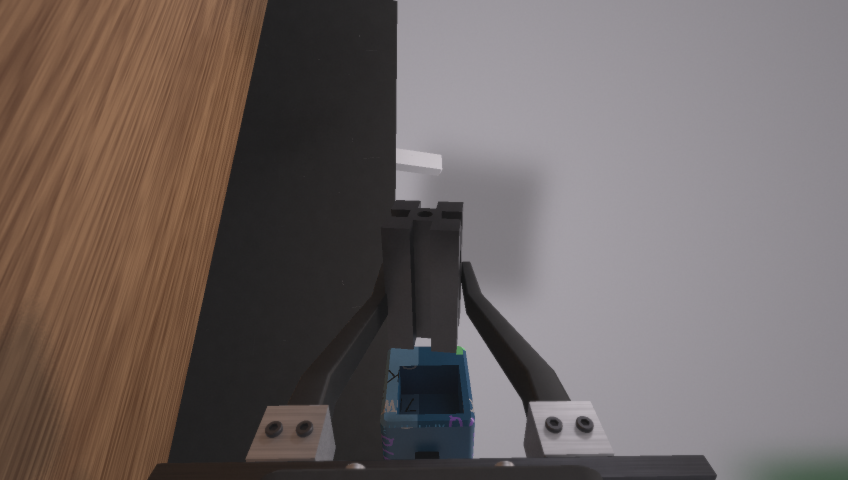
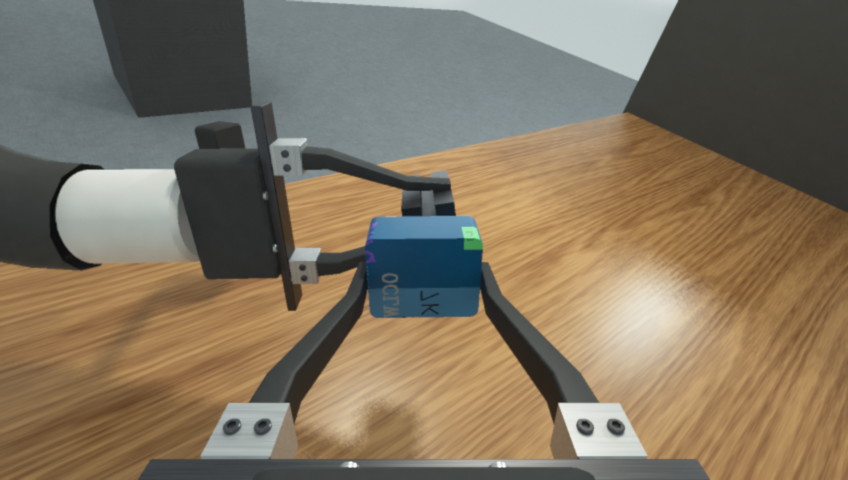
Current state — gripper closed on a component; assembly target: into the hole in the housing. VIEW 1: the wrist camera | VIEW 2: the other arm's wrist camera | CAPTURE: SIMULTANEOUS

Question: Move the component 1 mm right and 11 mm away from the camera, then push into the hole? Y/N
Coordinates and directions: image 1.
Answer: No. That move goes the wrong way. Roll the component 8.1° counterclockwise, as seen from its tail end. Shift the component 1 mm right and 11 mm toward the camera. Then push it straight in.
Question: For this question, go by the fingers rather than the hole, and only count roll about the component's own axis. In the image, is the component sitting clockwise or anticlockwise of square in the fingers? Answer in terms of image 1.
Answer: clockwise
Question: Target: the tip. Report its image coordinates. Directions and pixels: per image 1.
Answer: [426, 328]
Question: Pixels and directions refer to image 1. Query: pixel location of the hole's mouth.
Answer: [429, 388]
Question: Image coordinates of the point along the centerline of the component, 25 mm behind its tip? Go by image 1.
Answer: [426, 284]
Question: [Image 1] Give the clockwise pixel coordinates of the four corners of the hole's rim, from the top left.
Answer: [399, 365], [458, 364], [464, 413], [396, 414]
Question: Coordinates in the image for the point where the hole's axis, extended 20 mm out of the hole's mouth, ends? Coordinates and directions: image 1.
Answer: [429, 355]
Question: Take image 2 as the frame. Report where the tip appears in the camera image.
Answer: [431, 229]
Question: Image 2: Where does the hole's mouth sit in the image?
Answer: [412, 250]
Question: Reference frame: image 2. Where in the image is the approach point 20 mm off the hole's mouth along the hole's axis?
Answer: [412, 233]
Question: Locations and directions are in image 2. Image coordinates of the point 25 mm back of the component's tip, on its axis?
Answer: [429, 212]
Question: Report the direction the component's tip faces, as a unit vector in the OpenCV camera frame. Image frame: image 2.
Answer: [0.02, 0.45, -0.89]
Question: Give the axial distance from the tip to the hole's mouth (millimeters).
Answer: 27
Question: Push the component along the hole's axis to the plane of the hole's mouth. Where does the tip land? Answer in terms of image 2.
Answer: [433, 252]
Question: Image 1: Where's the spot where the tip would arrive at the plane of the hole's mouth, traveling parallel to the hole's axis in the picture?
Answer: [427, 371]
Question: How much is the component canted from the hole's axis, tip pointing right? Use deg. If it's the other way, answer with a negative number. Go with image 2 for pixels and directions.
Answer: 0.0
